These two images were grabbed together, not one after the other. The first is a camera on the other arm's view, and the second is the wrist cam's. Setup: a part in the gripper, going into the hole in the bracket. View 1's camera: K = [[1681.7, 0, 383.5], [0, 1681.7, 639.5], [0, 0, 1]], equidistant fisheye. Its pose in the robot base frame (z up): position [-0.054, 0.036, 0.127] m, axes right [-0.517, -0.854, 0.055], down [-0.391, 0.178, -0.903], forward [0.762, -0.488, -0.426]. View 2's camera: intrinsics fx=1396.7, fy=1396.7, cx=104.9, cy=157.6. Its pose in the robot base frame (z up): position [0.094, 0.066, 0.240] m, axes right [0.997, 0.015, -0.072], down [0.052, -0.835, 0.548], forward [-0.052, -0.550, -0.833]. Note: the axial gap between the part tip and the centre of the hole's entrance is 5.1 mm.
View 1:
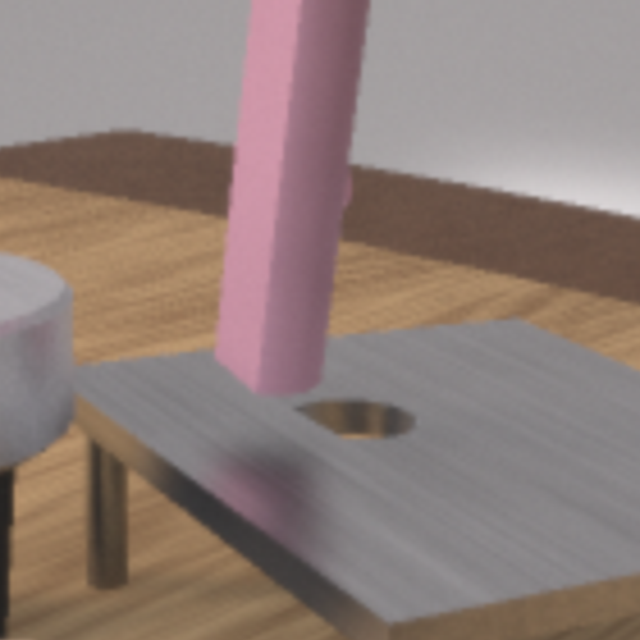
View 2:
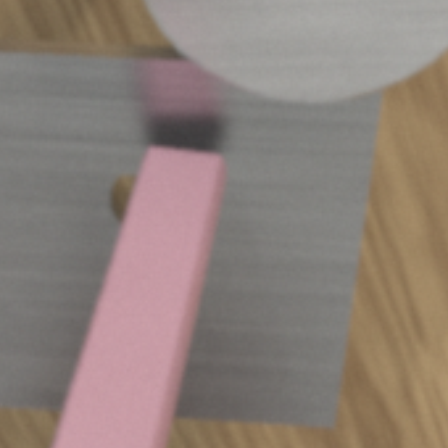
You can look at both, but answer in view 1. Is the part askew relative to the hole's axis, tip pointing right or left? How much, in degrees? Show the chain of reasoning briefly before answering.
Tip at x=264, y=372
30 mm back along its center line: x=296, y=93
If it were straight, that would be at x=275, y=86
The difference has a component of 21.9 px right
At about 10.14 px/mm, that's 21.9 / 10.14 = 2.2 mm
Its rear end leans asin(2.2 / 30) = 4° that way, so its tip points left
So: Left, 4°

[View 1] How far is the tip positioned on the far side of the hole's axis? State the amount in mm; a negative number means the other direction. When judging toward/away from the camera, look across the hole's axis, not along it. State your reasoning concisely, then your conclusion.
View 1: tip at x=264, y=372, hole at x=352, y=418
View 2: tip at x=184, y=171, hole at x=156, y=200
Let g be the gap along the axis, d the offset away from view 1's camera, and s the offset to the right in view 1
s ≈ -9.5 mm
In view 1 it looks 4.4 mm out along the axis: 0.95 g + 0.3 d + 0.01 s = 4.4
In view 2 it looks 3.5 mm across the axis (right is positive): 0.88 d - 0.47 s = 3.5
Solving: g = 5.1 mm, d = -1.1 mm
So: -1.1

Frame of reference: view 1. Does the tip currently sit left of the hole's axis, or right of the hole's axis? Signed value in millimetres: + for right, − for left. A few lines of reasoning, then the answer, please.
Tip at x=264, y=372, hole at x=352, y=418
Gap along the axis ≈ 5.1 mm
Pushed straight in, it lands at x=263, y=418
Its miss has a component of 89.8 px left
Scale that way ≈ 9.46 px/mm
Offset = 89.8 / 9.46 = 9.5 mm
So: -9.5

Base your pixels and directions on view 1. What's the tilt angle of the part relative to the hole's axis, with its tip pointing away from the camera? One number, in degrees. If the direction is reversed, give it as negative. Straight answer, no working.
6
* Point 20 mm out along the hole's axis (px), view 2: x=150, y=286
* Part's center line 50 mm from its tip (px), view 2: x=115, y=422
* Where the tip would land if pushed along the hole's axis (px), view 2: x=185, y=151
